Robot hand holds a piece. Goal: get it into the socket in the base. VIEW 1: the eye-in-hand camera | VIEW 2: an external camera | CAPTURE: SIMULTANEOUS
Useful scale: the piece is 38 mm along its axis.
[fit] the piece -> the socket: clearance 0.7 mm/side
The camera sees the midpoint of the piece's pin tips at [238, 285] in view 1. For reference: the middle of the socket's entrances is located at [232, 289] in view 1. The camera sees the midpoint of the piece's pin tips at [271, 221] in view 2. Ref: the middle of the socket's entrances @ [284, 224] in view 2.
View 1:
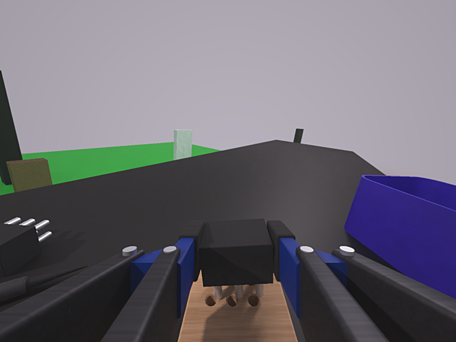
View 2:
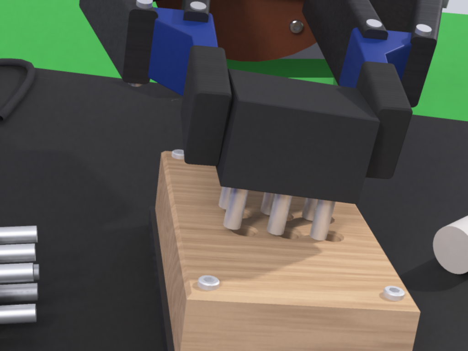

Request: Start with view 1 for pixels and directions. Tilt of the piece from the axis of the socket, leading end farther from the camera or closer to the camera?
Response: closer

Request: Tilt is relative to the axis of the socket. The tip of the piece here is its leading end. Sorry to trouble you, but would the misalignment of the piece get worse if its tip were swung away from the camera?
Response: No

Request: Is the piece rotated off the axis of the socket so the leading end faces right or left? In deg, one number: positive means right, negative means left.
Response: 4

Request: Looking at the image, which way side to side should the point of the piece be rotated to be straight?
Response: Left

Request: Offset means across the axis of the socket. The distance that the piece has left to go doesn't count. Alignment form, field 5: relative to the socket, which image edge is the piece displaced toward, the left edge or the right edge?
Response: Right edge

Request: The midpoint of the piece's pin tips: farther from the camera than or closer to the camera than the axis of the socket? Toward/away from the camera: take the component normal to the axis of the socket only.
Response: farther

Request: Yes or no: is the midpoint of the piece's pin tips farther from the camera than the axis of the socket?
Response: yes
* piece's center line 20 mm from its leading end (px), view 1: [236, 257]
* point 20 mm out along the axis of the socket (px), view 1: [232, 263]
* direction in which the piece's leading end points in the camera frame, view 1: [0.06, 0.97, 0.23]
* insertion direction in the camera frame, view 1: [0.00, 0.96, 0.28]
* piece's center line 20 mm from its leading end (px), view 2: [287, 154]
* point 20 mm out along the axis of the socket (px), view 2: [294, 156]
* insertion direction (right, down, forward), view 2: [-0.12, 0.93, 0.34]
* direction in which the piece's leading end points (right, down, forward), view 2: [-0.19, 0.90, 0.38]
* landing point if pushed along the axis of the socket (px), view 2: [271, 225]
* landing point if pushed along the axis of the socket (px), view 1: [238, 287]

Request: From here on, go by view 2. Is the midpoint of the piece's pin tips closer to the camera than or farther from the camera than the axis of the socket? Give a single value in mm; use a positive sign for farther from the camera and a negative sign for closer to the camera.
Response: -2.5

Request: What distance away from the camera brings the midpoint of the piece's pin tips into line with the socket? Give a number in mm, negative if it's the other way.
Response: 2.5

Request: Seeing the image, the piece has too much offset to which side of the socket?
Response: The left

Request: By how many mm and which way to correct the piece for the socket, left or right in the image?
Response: 3.5 mm right
